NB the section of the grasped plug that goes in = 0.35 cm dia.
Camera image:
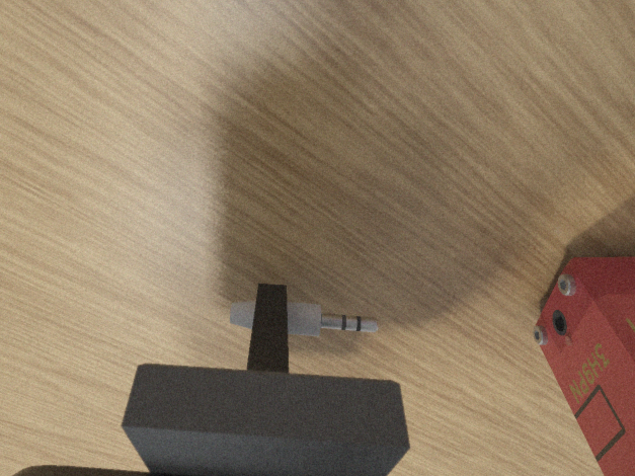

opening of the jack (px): (559, 322)
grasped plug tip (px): (377, 325)
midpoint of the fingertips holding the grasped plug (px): (271, 298)
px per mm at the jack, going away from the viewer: 2.4
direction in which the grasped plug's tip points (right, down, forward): [1.00, 0.07, -0.05]
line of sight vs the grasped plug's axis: 78 deg
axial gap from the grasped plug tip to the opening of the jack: 41 mm
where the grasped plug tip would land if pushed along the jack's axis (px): (555, 326)

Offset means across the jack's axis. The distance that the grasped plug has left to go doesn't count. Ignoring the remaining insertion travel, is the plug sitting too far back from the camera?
Yes.

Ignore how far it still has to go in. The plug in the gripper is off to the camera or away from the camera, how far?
Away from the camera, 2 mm.

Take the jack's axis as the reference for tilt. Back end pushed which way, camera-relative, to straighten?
Away from the camera.

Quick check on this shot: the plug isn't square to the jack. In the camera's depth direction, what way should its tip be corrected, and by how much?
Toward the camera, 4°

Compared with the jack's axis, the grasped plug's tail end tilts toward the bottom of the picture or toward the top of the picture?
up
